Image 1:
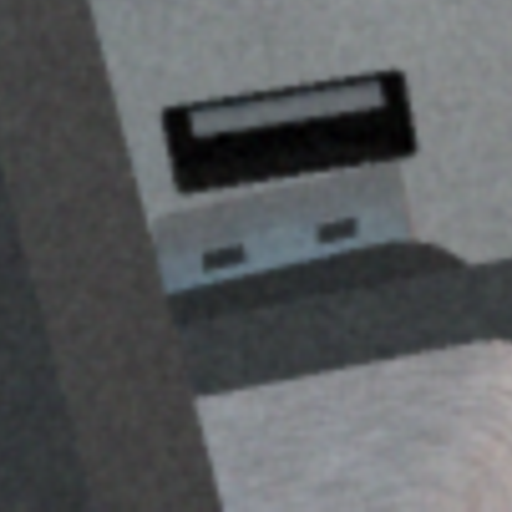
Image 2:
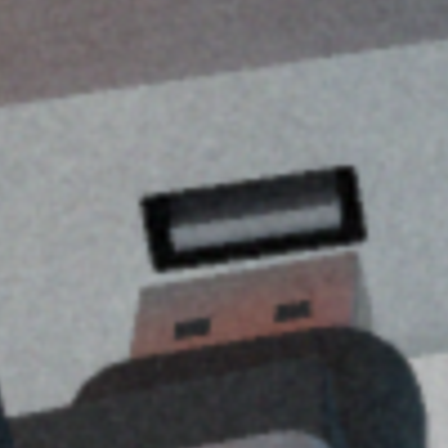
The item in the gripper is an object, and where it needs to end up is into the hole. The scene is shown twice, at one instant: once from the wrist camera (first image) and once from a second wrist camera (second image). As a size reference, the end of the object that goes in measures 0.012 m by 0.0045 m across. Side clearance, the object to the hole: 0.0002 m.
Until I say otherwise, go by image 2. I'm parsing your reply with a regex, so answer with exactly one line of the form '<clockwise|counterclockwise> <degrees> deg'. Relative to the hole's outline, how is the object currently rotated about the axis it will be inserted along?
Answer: counterclockwise 2.9 deg

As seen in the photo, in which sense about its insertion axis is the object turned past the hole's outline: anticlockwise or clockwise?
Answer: anticlockwise

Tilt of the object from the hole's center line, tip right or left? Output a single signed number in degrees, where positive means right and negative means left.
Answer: 2.7

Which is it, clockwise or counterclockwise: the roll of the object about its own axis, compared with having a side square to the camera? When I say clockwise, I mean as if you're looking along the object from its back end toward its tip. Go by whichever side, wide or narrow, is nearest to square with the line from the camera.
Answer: Counterclockwise

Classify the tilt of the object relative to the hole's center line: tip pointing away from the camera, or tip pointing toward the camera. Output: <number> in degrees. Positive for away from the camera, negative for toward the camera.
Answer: -0.4

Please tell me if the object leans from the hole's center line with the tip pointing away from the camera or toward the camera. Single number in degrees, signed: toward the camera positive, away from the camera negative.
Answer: 0.4
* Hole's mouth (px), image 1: x=289, y=132
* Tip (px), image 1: x=286, y=228
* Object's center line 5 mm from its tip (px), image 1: x=291, y=280
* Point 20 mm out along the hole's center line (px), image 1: x=287, y=340
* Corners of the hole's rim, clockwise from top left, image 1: x=158, y=108, x=403, y=67, x=419, y=156, x=176, y=196
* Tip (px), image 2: x=256, y=304
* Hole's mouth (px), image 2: x=253, y=219
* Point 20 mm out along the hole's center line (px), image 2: x=255, y=402
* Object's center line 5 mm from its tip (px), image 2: x=252, y=352
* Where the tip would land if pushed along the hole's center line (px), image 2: x=255, y=219
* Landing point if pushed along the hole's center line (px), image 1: x=287, y=132

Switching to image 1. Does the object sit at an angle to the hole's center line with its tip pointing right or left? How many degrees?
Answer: Left, 2.7 degrees
